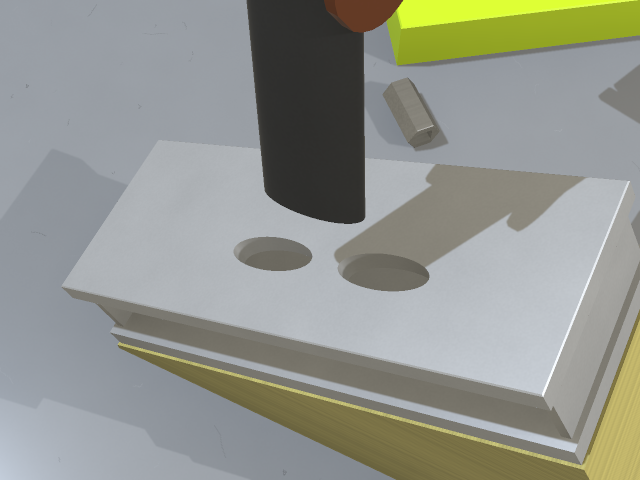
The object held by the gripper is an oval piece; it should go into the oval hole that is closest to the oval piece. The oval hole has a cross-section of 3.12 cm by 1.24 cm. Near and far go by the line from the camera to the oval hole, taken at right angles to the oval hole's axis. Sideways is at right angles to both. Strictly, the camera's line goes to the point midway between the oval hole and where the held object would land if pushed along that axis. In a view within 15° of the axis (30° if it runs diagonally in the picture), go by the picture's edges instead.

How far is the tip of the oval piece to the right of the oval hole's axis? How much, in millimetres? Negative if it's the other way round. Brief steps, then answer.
Tip at [313, 202], oval hole at [382, 271]
Gap along the axis ≈ 33.3 mm
Pushed straight in, it lands at [363, 273]
Its miss has a component of 16.3 px to the left
Scale that way ≈ 3.48 px/mm
Offset = 16.3 / 3.48 = 4.7 mm
Final answer: -4.7
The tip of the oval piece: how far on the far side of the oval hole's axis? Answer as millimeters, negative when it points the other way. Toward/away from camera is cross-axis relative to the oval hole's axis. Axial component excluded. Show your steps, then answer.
Tip at [313, 202], oval hole at [382, 271]
Gap along the axis ≈ 33.3 mm
Pushed straight in, it lands at [363, 273]
Its miss has a component of 9.3 px further from the camera
Scale that way ≈ 2.52 px/mm
Offset = 9.3 / 2.52 = 3.7 mm
Final answer: +3.7
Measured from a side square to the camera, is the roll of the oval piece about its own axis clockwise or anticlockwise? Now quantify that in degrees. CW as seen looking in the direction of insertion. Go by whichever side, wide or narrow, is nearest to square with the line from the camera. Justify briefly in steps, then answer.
Across its tip, its midline runs from [267, 185] to [362, 219]
Square to the camera, that would run from [258, 205] to [369, 199]
So it's rolled about 32° clockwise
Final answer: 32 deg clockwise
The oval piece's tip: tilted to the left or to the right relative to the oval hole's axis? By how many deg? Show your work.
Tip at [313, 202]
50 mm back along its center line: [305, 38]
If it were straight, that would be at [221, 69]
The difference has a component of 86.5 px to the right
At about 4.3 px/mm, that's 86.5 / 4.3 = 20.1 mm
Its tail end leans asin(20.1 / 50) = 24° that way, so its tip points to the left
Final answer: 24 deg left
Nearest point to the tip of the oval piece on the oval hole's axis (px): [333, 199]
